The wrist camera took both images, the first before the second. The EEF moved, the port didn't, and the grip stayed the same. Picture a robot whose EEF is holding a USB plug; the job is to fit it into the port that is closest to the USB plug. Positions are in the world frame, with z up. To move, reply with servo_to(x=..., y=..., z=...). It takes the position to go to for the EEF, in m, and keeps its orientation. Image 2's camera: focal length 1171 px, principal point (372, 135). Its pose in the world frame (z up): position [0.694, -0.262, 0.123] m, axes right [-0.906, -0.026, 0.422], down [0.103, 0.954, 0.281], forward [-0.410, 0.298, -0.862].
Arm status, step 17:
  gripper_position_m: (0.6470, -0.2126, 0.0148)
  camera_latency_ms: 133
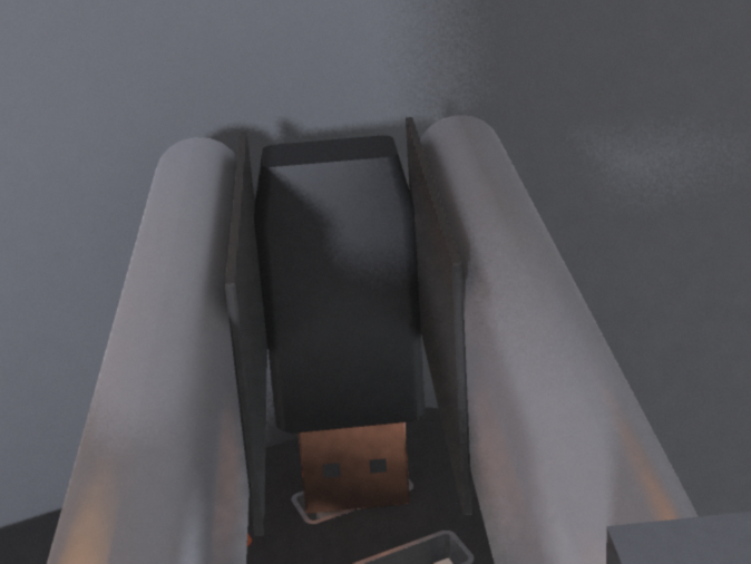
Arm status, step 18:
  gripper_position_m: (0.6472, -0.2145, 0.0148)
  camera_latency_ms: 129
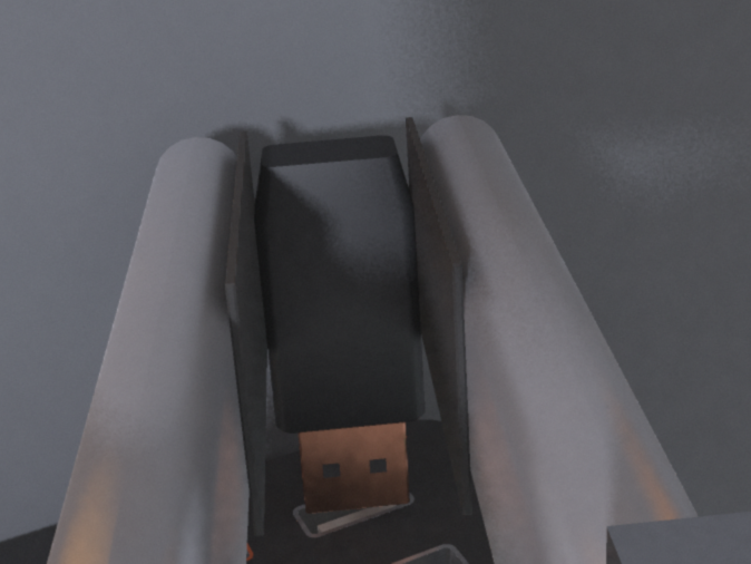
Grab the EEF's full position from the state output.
(0.6472, -0.2145, 0.0148)

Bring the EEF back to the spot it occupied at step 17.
servo_to(x=0.6470, y=-0.2126, z=0.0148)
